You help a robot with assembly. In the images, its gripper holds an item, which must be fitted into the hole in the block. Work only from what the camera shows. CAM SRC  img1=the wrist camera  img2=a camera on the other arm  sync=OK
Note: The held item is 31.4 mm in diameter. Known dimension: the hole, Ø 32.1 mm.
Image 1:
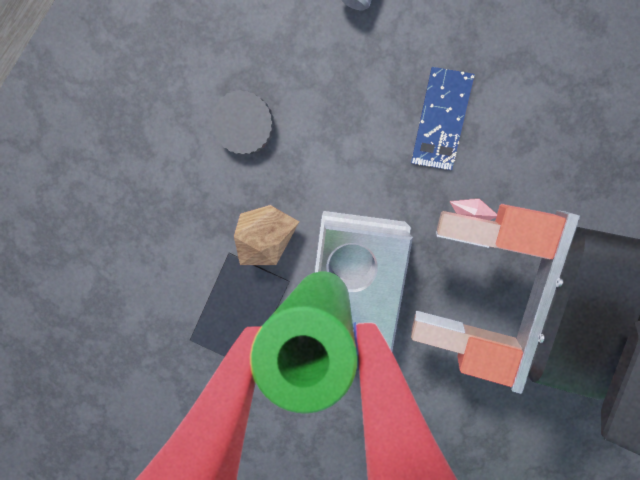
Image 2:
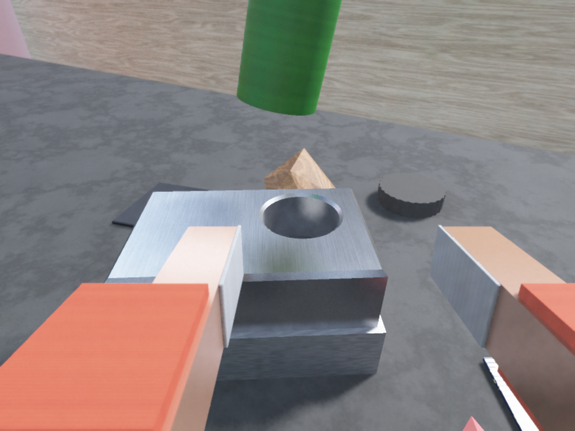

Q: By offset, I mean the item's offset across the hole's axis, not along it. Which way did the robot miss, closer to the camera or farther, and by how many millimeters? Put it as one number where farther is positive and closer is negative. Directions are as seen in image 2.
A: +17 mm
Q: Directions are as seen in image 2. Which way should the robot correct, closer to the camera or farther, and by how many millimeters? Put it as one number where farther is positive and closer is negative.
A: -17 mm
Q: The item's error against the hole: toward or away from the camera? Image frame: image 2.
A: Away
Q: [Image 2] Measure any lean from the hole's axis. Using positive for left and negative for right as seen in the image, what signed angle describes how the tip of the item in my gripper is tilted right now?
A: 11°
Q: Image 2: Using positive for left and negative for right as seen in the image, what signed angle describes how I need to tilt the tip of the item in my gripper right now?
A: -11°
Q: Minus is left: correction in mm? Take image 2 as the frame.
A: 10 mm
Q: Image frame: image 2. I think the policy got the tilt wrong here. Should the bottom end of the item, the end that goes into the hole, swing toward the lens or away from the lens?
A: away
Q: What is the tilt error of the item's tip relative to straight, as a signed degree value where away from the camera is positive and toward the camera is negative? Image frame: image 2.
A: -3°
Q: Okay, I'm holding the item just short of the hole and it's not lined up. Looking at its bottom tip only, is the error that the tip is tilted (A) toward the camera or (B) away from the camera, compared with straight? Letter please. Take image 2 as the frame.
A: A
